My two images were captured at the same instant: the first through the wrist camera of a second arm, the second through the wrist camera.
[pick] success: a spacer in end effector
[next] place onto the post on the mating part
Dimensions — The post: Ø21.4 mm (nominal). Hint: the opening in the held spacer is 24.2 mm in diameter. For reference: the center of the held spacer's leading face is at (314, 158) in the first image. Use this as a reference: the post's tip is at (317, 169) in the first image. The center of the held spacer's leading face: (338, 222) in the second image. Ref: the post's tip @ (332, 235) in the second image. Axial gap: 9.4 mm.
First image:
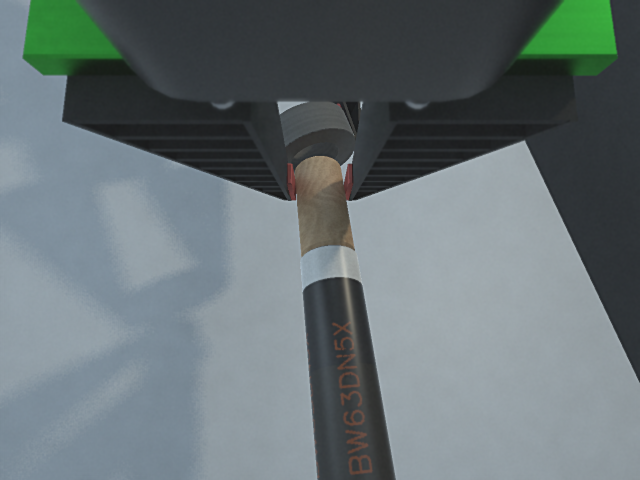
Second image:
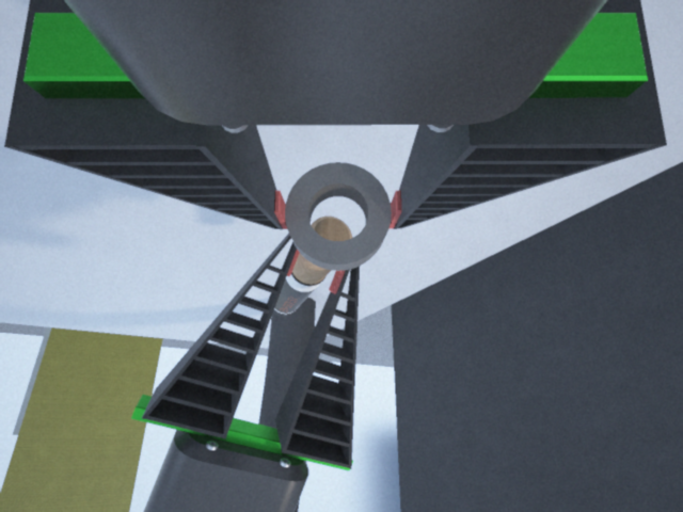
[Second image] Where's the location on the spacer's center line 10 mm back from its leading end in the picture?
(338, 215)
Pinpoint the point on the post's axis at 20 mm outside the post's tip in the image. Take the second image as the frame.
(345, 217)
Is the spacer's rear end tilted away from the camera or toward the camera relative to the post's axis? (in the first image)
toward
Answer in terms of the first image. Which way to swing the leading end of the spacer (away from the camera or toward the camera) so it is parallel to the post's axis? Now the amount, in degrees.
14° toward
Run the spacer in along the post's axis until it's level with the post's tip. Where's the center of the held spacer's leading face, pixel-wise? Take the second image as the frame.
(332, 230)
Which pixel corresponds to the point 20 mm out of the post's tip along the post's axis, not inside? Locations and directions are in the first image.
(313, 139)
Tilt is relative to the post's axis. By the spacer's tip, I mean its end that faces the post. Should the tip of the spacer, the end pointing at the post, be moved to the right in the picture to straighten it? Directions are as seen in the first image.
No
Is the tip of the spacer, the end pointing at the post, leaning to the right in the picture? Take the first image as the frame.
Yes
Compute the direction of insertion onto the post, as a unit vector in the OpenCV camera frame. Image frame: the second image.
[-0.30, 0.33, 0.90]
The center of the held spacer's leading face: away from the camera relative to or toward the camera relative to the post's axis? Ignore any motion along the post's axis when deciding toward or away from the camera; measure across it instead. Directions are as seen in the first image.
away
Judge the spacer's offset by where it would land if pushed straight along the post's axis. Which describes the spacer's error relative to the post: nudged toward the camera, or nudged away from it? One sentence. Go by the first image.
It's nudged away from the camera.
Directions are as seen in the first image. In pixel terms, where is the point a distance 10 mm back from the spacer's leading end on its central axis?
(308, 141)
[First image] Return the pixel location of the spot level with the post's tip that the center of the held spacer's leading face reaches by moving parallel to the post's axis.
(316, 172)
